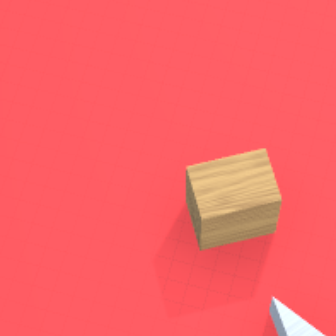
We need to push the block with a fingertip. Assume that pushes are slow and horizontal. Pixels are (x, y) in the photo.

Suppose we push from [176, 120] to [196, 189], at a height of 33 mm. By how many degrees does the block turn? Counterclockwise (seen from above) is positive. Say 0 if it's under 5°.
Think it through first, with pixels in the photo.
In the photo, it goes mostly down.
The center of mass is at [232, 200].
The push's line passes left of the center of mass.
Pushing down, left of the center of mass, turns it counterclockwise.
Answer: 20
